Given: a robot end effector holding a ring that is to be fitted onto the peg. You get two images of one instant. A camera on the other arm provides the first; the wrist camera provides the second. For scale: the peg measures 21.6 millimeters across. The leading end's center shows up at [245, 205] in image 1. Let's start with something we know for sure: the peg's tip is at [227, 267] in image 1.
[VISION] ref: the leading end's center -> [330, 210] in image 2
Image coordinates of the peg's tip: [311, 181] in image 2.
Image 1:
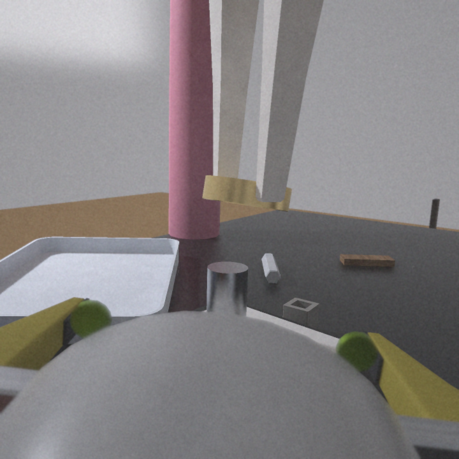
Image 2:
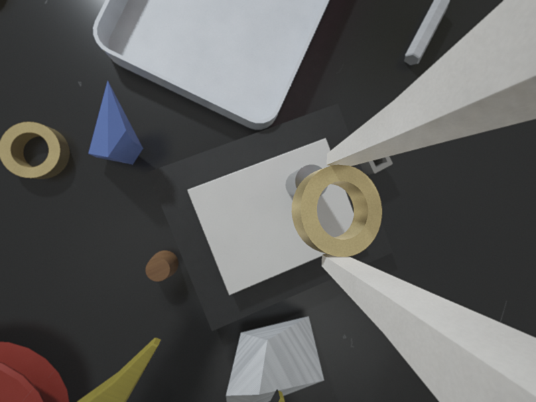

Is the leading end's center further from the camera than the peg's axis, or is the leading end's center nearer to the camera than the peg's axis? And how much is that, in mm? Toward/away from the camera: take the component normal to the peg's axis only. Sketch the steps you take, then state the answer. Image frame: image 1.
Image 1: leading end at [245, 205], peg at [227, 267]
Image 2: leading end at [330, 210], peg at [311, 181]
Let g be the gap along the axis, d the offset away from image 1's camera, and s the offset to the right in image 1
s ≈ 7.7 mm
In image 1 it looks 29.7 mm out along the axis: 0.96 g + 0.29 d - 0.01 s = 29.7
In image 2 it looks 16.3 mm across the axis (down is positive): -0.71 d + 0.7 s = 16.3
Solving: g = 35.7 mm, d = -15.4 mm
Final answer: 15.4 mm nearer
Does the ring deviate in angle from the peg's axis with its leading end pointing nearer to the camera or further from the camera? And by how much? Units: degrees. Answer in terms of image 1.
8° nearer
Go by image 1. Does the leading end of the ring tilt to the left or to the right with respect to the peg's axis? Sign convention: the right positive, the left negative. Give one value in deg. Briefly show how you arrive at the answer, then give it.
Leading end at [245, 205]
10 mm back along its center line: [248, 184]
If it were straight, that would be at [245, 184]
The difference has a component of 2.6 px to the right
At about 2.11 px/mm, that's 2.6 / 2.11 = 1.2 mm
Its back end leans asin(1.2 / 10) = 7° that way, so its leading end points to the left
Final answer: -7
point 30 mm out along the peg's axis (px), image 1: [229, 211]
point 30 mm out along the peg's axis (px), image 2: [328, 176]
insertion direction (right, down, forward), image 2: [-0.10, 0.00, 0.99]
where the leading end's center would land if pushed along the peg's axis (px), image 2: [310, 208]
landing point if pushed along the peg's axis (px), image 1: [242, 276]
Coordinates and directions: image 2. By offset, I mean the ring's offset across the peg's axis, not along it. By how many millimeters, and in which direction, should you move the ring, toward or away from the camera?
2.2 mm away from the camera
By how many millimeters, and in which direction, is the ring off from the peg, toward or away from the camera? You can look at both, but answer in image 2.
2.2 mm toward the camera
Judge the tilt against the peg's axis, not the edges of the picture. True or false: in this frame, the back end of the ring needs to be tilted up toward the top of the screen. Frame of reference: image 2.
False
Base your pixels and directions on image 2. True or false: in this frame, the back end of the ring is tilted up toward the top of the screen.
True
